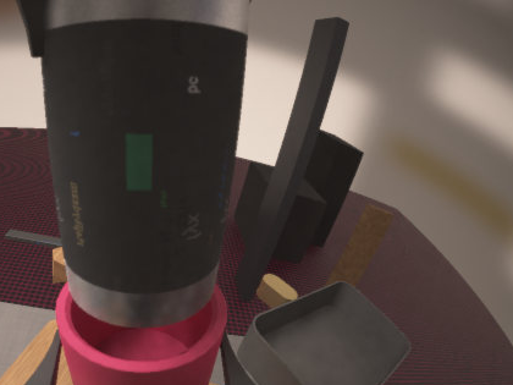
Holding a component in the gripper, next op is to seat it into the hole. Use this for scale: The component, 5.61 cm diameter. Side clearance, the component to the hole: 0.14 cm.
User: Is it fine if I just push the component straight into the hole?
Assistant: Yes. It's lined up and straight, so guide it straight in.
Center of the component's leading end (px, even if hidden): (141, 278)
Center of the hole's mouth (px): (141, 300)
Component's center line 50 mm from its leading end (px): (142, 150)
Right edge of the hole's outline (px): (212, 301)
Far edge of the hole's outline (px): (141, 259)
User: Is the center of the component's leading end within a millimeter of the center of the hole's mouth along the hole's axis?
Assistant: No
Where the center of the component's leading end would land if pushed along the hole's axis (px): (141, 300)
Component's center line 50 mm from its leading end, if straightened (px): (142, 150)
